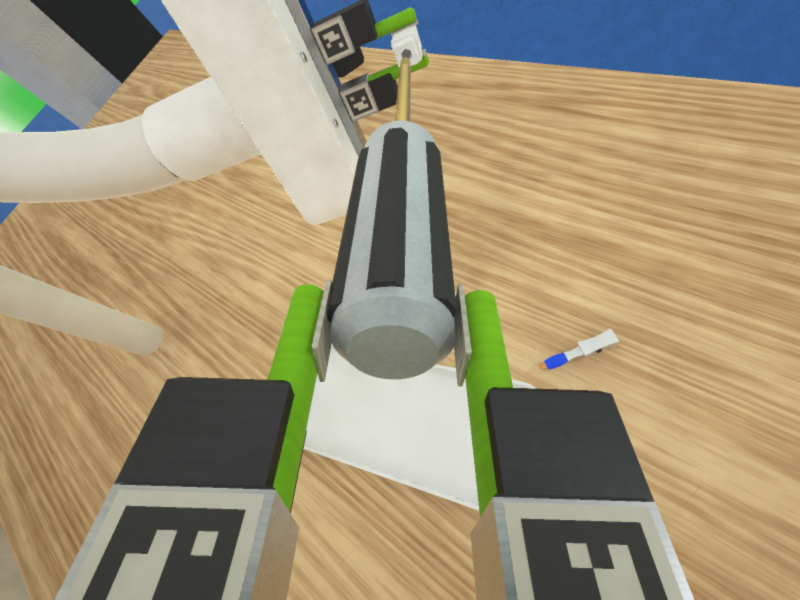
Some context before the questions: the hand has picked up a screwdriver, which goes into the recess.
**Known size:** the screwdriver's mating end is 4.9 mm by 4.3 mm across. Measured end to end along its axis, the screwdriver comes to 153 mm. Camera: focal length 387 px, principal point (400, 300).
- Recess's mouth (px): (406, 55)
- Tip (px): (405, 63)
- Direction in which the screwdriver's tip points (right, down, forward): [0.02, -0.73, 0.69]
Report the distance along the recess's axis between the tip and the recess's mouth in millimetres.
Can't tell exactly when looking along the axis: roughly 17 to 40 mm. A look from the side would settle it.
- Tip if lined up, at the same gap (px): (405, 74)
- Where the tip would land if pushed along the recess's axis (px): (406, 45)
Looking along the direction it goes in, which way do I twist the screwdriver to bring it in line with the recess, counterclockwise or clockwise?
Twist it 22° counterclockwise.
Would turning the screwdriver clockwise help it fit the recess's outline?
No.
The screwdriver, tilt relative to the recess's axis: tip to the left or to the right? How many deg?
0°
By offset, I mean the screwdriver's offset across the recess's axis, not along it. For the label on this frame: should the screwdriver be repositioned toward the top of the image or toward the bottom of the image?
Bottom
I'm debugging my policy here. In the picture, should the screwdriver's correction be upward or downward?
Downward
